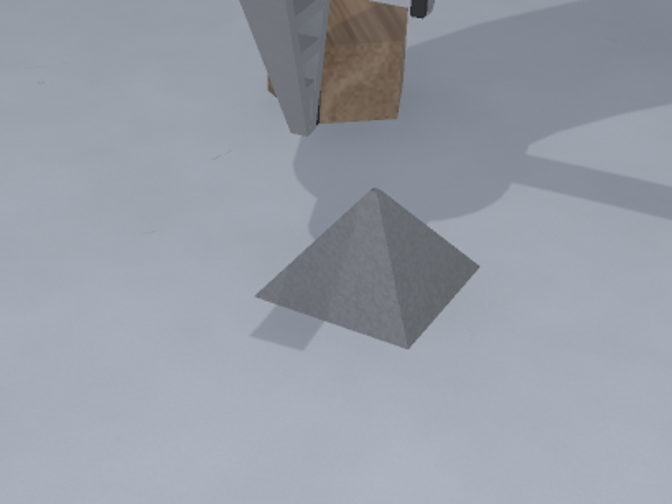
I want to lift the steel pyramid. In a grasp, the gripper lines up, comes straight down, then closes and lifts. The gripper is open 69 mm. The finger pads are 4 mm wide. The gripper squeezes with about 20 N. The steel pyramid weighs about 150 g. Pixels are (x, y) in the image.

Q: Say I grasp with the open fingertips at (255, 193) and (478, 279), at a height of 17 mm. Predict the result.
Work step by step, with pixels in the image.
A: Way in: clear.
The fingers overlap it by 9 mm from their tips.
They meet a corner or a slope.
That's too steep for friction to hold.
Answer: It slips out of the fingers as they lift.
